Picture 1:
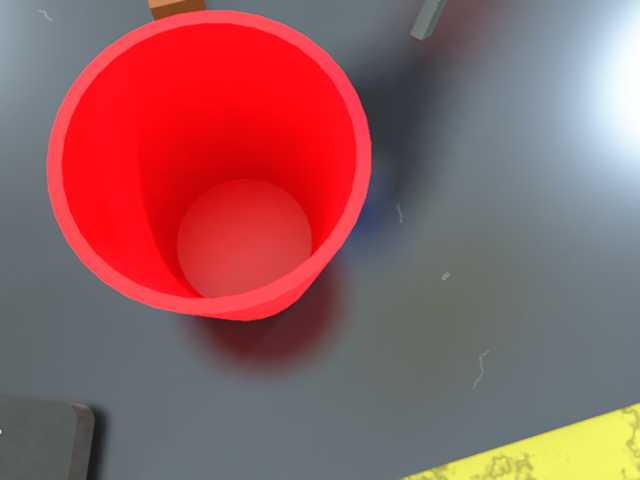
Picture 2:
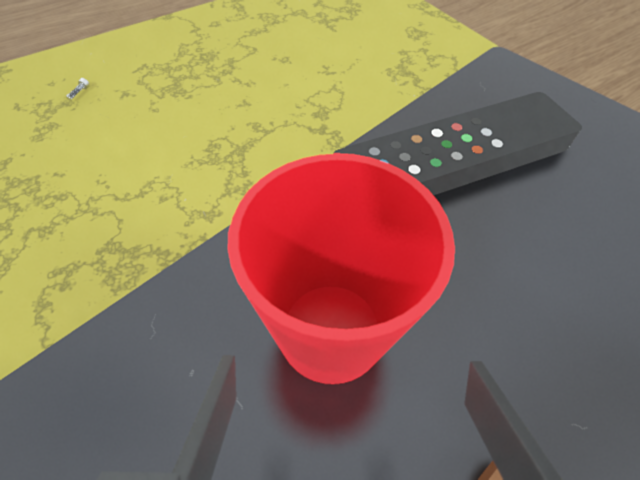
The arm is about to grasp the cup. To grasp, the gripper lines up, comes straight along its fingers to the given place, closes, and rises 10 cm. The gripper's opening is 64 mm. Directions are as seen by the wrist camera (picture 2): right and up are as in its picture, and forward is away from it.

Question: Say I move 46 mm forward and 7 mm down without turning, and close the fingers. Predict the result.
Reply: It slips out as the fingers close.

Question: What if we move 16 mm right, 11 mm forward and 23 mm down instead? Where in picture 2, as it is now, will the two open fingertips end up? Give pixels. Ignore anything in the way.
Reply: [294, 439] and [505, 443]

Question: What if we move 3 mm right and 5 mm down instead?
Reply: [248, 394] and [478, 399]
